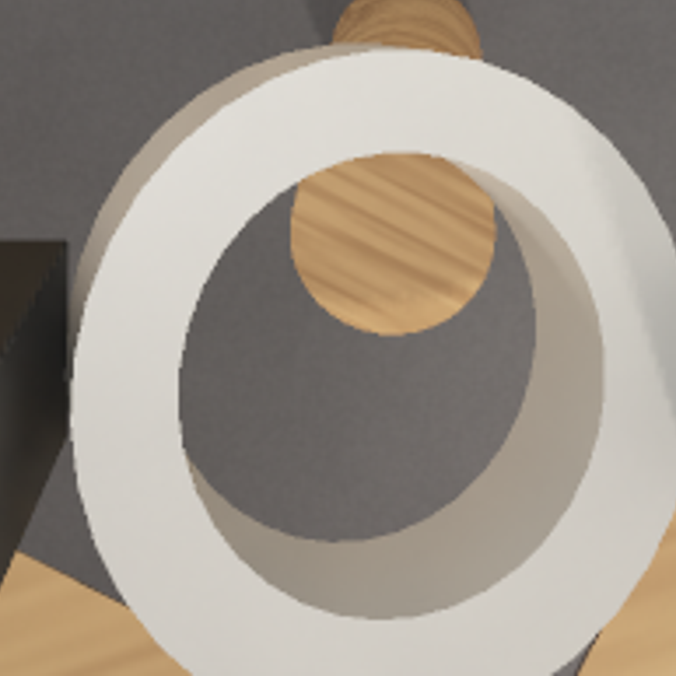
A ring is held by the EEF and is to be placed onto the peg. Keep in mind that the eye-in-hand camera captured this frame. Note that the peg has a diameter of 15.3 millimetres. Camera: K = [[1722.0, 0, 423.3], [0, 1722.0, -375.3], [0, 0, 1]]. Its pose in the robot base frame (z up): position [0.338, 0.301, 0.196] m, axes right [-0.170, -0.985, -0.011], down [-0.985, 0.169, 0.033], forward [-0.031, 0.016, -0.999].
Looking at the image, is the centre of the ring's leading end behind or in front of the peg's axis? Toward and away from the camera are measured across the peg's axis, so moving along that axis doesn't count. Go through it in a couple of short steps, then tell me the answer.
Leading end at (351, 333), peg at (392, 233)
Gap along the axis ≈ 13.6 mm
Pushed straight on, it lands at (361, 251)
Its miss has a component of 21.5 px away from the viewer
Scale that way ≈ 13.29 px/mm
Offset = 21.5 / 13.29 = 1.6 mm
=> Behind
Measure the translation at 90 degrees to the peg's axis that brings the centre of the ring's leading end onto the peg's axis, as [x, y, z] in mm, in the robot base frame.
[1.0, -2.5, 0.0]
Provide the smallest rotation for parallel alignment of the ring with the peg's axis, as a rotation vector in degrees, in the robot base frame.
[-16, -11, 0]
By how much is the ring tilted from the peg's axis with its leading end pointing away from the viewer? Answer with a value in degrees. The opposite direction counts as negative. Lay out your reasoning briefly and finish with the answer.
Leading end at (351, 333)
10 mm back along its center line: (381, 363)
If it were straight, that would be at (343, 406)
The difference has a component of 41.8 px toward the viewer
At about 16.21 px/mm, that's 41.8 / 16.21 = 2.6 mm
Its rear end leans asin(2.6 / 10) = 15° that way, so its leading end points away from the viewer
=> 15
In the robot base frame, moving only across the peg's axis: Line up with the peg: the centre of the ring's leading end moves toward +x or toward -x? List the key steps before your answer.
Move to the right ≈ 2.2 mm, along [-0.26, -0.96, 0.00]
Move away from the viewer ≈ -1.6 mm, along [-0.96, 0.26, 0.00]
x: 2.2 × -0.26 + -1.6 × -0.96 = 1.0 mm
=> +x
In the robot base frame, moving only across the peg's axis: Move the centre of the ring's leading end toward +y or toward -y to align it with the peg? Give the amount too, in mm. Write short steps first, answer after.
Move to the right ≈ 2.2 mm, along [-0.26, -0.96, 0.00]
Move away from the viewer ≈ -1.6 mm, along [-0.96, 0.26, 0.00]
y: 2.2 × -0.96 + -1.6 × 0.26 = -2.5 mm
=> 2.5 mm -y
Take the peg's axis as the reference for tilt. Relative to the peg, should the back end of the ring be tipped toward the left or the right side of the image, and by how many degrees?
Toward the left side, 12 degrees
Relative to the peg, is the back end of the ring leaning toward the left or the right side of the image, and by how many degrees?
Toward the right side, 12 degrees
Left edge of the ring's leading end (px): (67, 315)
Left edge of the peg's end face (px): (290, 223)
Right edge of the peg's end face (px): (494, 243)
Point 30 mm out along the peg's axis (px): (377, 436)
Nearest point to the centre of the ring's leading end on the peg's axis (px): (386, 312)
